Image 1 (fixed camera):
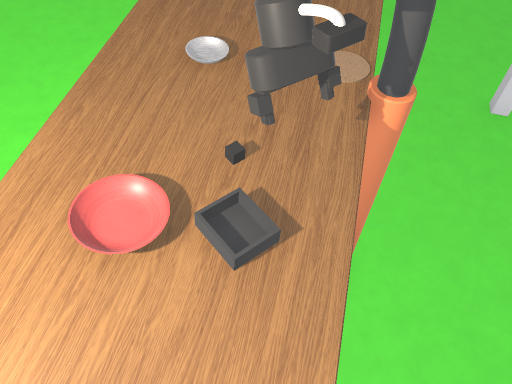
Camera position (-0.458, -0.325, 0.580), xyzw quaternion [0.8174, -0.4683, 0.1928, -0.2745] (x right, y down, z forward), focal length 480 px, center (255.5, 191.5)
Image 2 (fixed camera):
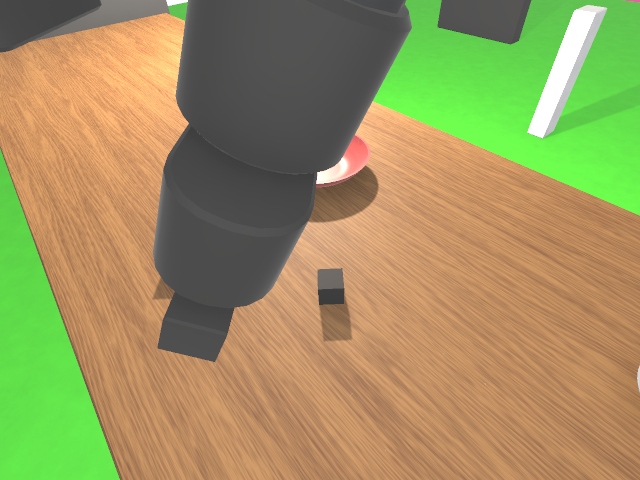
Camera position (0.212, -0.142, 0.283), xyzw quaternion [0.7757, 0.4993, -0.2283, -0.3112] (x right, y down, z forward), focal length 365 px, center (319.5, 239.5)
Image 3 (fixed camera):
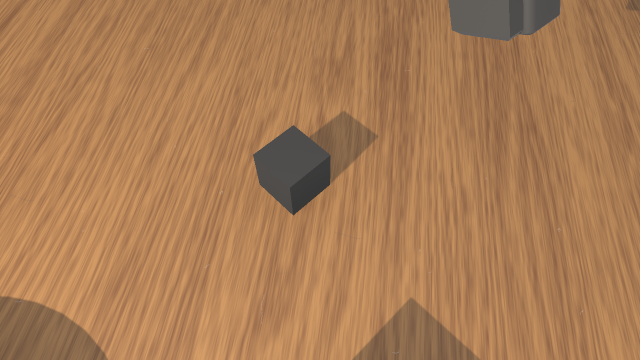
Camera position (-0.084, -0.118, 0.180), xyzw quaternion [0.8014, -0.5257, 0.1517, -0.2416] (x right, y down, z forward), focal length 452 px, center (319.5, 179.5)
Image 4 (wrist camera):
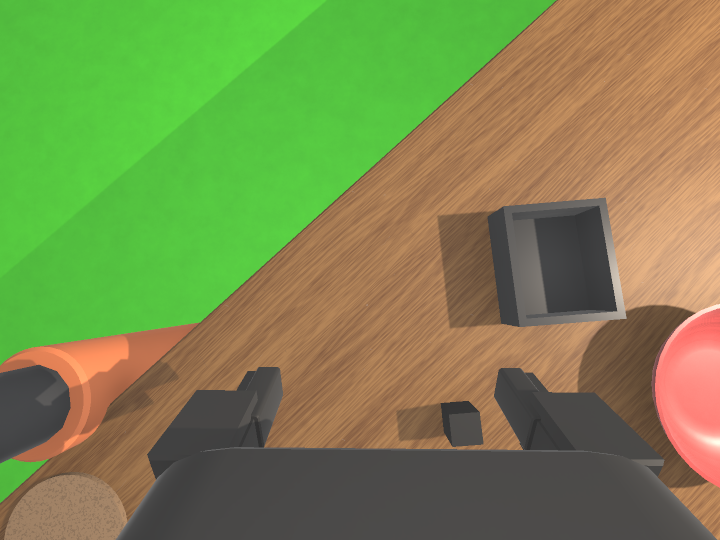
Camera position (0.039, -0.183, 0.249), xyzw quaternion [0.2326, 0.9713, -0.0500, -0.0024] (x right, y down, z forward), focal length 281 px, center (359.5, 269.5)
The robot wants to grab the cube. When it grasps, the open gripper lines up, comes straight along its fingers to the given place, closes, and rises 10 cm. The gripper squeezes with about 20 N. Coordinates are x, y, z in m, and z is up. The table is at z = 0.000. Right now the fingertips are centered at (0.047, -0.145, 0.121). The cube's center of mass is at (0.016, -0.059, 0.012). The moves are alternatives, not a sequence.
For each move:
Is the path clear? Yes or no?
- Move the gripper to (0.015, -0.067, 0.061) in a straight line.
Yes
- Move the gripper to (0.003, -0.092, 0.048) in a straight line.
Yes
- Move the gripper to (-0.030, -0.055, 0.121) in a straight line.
Yes
